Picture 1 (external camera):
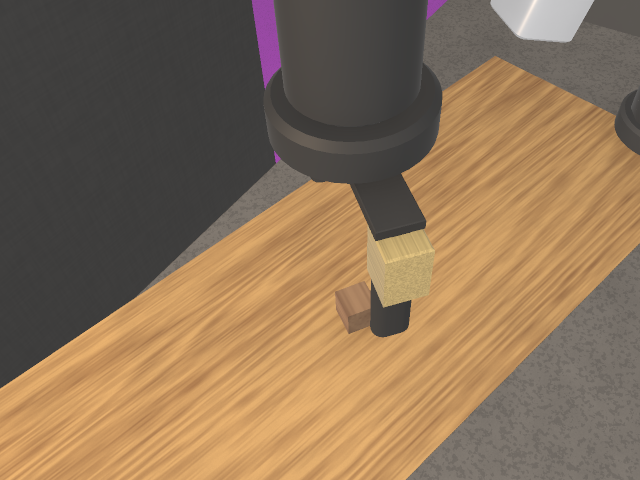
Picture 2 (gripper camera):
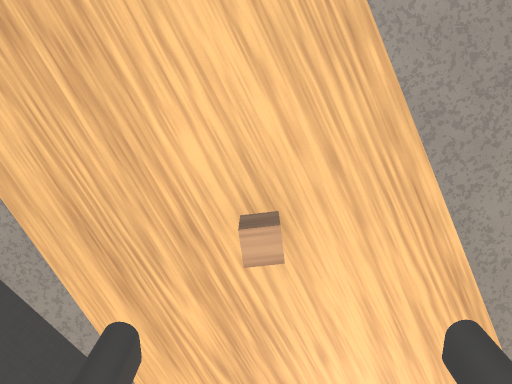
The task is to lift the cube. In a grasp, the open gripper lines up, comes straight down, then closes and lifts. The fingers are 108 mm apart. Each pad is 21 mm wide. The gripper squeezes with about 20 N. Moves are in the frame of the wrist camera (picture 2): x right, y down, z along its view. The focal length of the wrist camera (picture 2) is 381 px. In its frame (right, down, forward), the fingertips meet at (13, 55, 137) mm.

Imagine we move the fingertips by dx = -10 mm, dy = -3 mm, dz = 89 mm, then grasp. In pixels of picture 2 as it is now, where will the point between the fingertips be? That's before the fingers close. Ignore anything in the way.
(260, 279)

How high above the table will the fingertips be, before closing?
12 mm

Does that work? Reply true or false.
false

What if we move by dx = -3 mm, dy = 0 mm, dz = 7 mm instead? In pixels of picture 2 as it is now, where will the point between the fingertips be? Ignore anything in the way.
(280, 337)

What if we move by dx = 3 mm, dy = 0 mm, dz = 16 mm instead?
(295, 328)
